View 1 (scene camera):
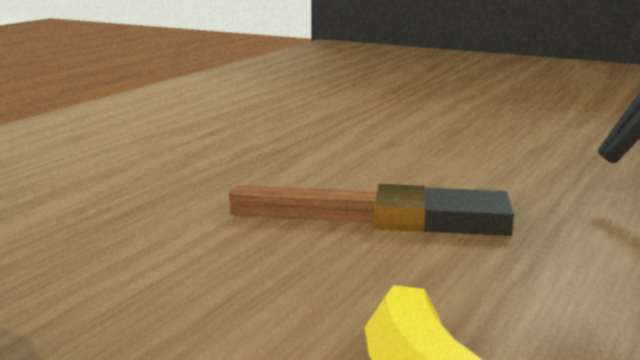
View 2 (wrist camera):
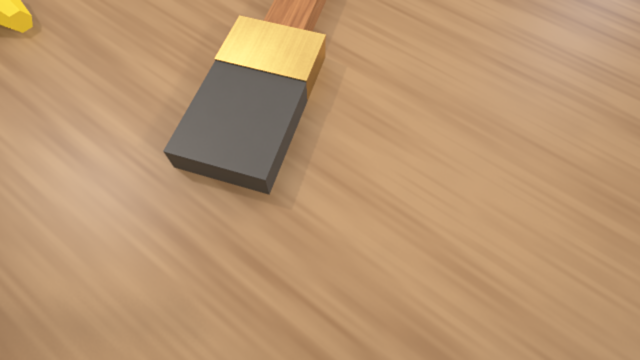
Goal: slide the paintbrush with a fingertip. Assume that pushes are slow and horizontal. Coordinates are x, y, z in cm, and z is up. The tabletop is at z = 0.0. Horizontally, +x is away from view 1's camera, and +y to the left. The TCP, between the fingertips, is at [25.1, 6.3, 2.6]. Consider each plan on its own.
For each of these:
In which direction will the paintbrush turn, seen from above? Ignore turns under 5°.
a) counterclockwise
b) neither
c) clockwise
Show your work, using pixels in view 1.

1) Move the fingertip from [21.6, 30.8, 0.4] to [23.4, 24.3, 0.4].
Center of mass: [387, 206]
Path: [166, 210] to [288, 200]
Looking along the push, its line passes 3.0 cm left of the center of mass.
Pushing on the left turns it clockwise.
Answer: c

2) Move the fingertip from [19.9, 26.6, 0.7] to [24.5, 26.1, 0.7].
Center of mass: [387, 206]
Path: [241, 216] to [257, 189]
Looking along the push, its line passes 7.4 cm left of the center of mass.
Pushing on the left turns it clockwise.
Answer: c

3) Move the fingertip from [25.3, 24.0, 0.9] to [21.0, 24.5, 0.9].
Center of mass: [387, 206]
Path: [294, 182] to [282, 206]
Looking along the push, its line passes 5.5 cm right of the center of mass.
Pushing on the right turns it counterclockwise.
Answer: a

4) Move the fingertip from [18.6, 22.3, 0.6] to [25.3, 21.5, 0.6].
Center of mass: [387, 206]
Path: [324, 227] to [337, 187]
Looking along the push, its line passes 3.0 cm left of the center of mass.
Pushing on the left turns it clockwise.
Answer: c

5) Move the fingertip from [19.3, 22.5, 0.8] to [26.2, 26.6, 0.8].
Center of mass: [387, 206]
Path: [320, 219] to [250, 178]
Looking along the push, its line passes 4.4 cm left of the center of mass.
Pushing on the left turns it clockwise.
Answer: c
